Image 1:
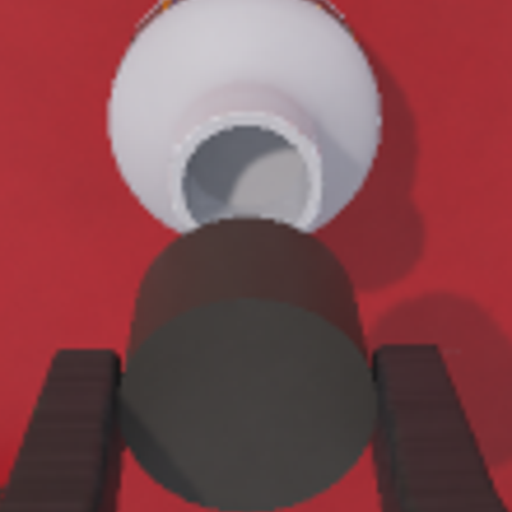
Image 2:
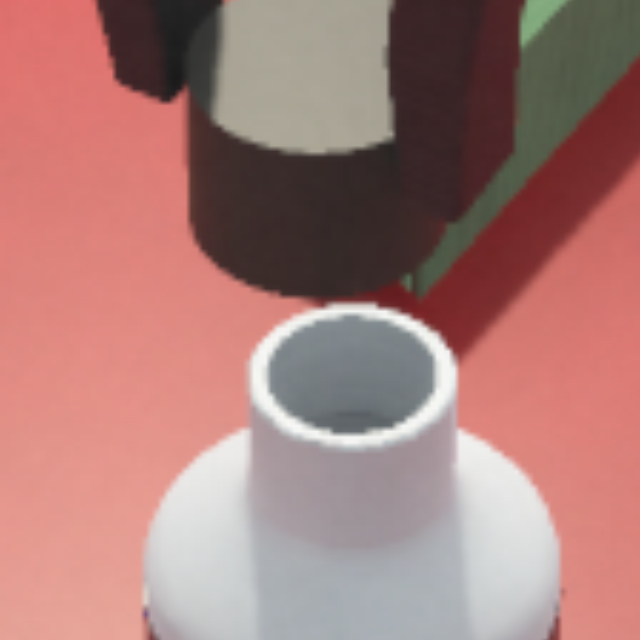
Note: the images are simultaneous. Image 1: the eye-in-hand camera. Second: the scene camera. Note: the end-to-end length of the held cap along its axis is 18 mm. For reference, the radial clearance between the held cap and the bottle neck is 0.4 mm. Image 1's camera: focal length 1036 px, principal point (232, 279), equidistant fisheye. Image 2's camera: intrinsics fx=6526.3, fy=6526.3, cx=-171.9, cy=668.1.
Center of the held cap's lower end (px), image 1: (245, 318)
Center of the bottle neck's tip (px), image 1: (246, 186)
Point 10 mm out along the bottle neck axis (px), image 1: (247, 218)
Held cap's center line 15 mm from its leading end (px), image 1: (247, 396)
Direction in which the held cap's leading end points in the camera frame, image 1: [0.00, -0.45, 0.89]
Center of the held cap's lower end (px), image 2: (318, 212)
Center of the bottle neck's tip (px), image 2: (352, 374)
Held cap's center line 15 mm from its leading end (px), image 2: (318, 88)
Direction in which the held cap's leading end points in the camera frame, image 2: [0.06, 0.69, 0.72]
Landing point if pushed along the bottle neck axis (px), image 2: (319, 405)
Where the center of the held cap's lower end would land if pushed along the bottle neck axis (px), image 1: (244, 224)
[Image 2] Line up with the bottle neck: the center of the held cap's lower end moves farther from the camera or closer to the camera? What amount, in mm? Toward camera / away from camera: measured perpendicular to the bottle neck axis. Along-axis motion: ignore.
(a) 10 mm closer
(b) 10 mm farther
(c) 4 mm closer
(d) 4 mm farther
d
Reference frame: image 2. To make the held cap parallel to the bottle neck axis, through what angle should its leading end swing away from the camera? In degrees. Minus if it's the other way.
0
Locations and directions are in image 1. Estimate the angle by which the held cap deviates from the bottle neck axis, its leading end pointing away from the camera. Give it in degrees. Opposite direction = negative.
0
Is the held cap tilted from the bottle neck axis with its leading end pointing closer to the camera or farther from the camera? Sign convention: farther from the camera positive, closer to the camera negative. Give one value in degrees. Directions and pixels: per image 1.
0
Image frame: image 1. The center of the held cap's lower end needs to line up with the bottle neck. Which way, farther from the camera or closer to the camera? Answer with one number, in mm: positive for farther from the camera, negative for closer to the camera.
-5
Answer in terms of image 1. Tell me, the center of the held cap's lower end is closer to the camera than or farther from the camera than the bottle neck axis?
Farther
